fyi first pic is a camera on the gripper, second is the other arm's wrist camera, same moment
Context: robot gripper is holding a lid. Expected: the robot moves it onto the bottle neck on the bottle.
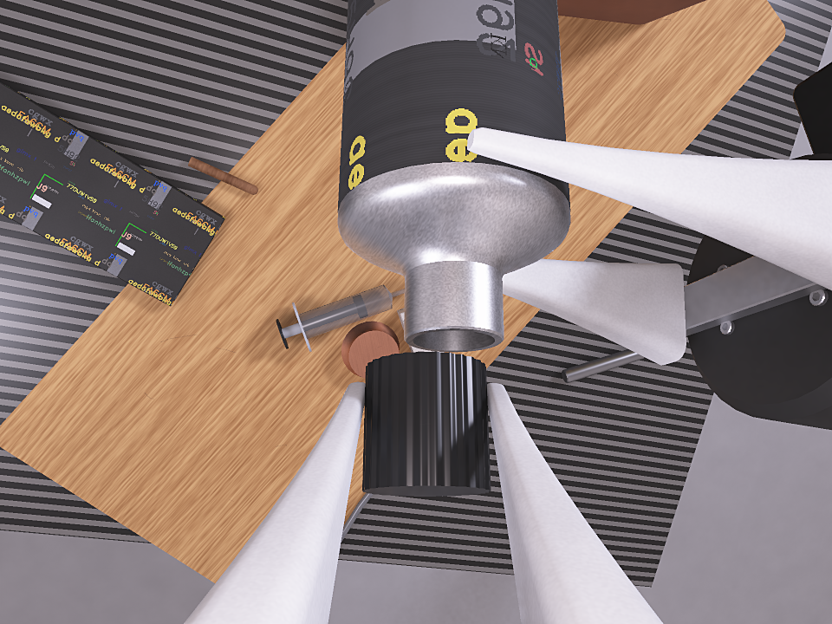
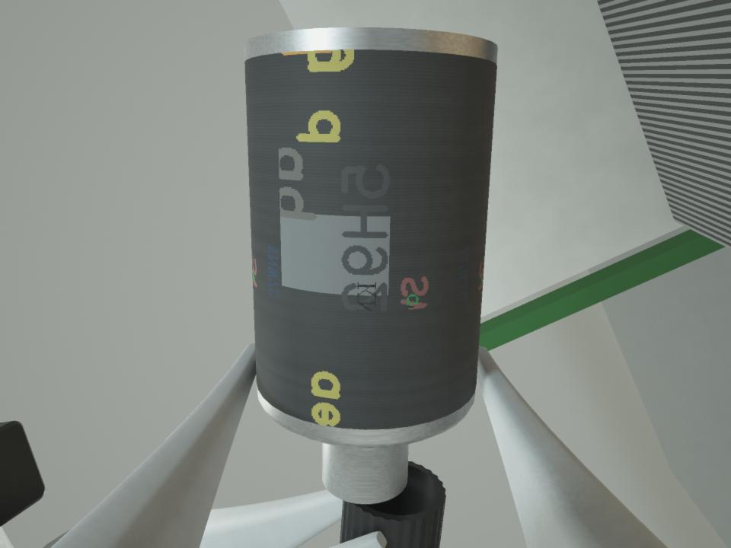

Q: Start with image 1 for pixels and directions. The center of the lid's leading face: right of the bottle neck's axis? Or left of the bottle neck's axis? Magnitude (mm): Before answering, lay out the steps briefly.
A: Leading end at [425, 368], bottle neck at [453, 341]
Gap along the axis ≈ 5.5 mm
Pushed straight on, it lands at [425, 347]
Its miss has a component of 27.8 px left
Scale that way ≈ 3.93 px/mm
Offset = 27.8 / 3.93 = 7.1 mm
Final answer: 7.1 mm left
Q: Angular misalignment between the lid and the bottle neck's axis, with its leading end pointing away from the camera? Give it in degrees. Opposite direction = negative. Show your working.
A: If it were straight, the lid would be seen about 78° from end-on
It's seen about 75° from end-on
Its back end leans 78 - 75 = 3° towards the camera, so its leading end points away from the camera
Final answer: 3
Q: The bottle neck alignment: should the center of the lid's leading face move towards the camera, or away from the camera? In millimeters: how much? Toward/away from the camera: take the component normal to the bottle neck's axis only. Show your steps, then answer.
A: Image 1: leading end at [425, 368], bottle neck at [453, 341]
Image 2: leading end at [394, 486], bottle neck at [365, 478]
Let g be the gap along the axis, d the offset away from image 1's camera, and s the offset to the right in image 1
s ≈ -7.1 mm
In image 1 it looks 7.0 mm out along the axis: 0.97 g + 0.24 d + 0.01 s = 7.0
In image 2 it looks 9.1 mm across the axis (right is positive): 0.94 d - 0.35 s = 9.1
Solving: g = 5.5 mm, d = 7.0 mm
Final answer: 7.0 mm towards
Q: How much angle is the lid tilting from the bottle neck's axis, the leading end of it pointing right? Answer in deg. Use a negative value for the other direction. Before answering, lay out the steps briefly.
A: Leading end at [425, 368]
30 mm back along its center line: [426, 489]
If it were straight, that would be at [425, 489]
The difference has a component of 1.5 px right
At about 4.12 px/mm, that's 1.5 / 4.12 = 0.4 mm
Its back end leans asin(0.4 / 30) = 1° that way, so its leading end points left
Final answer: -1
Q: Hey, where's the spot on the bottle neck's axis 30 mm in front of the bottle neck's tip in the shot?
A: [454, 464]
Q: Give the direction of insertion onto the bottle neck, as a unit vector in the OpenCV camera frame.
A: [0.01, -0.96, 0.29]
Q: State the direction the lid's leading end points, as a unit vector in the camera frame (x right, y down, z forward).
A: [0.00, -0.94, 0.34]
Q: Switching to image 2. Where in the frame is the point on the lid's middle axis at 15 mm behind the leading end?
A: [390, 528]
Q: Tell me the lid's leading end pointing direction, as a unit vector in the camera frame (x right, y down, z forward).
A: [0.07, -0.96, -0.25]
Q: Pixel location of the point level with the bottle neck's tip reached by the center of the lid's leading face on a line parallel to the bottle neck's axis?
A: [395, 470]
